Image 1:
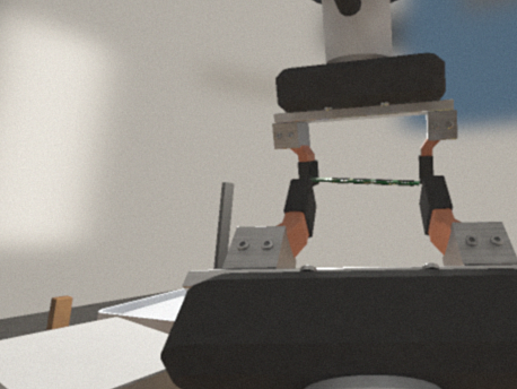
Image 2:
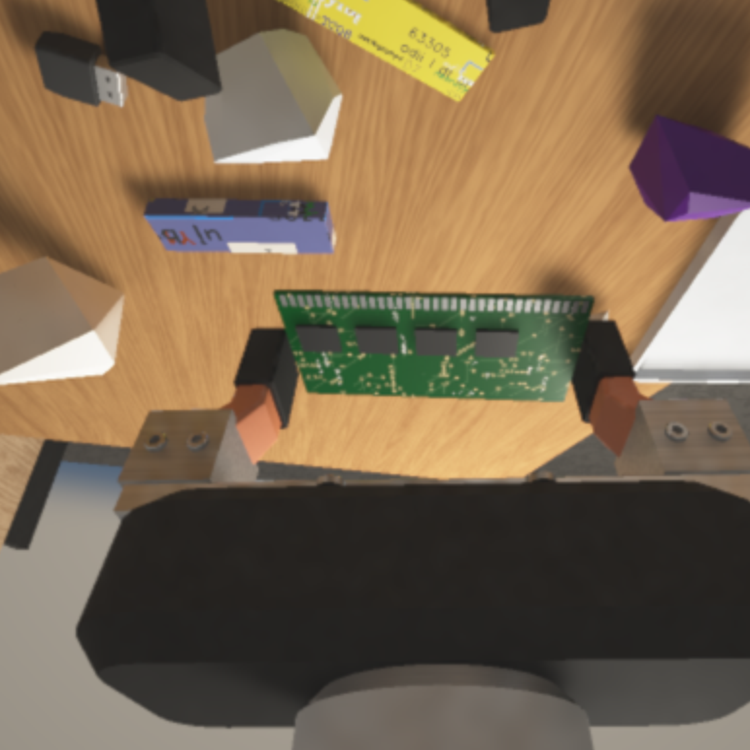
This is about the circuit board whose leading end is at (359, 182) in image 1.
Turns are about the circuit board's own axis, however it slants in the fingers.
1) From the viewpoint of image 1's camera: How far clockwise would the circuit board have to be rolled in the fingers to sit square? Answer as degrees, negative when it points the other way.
-4.0
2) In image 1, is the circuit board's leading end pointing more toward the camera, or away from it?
Toward
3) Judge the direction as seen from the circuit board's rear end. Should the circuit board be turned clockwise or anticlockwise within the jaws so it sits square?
Clockwise
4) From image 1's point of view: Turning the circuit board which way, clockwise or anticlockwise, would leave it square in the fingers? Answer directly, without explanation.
Anticlockwise
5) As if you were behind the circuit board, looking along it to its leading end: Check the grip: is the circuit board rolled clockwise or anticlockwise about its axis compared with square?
Anticlockwise
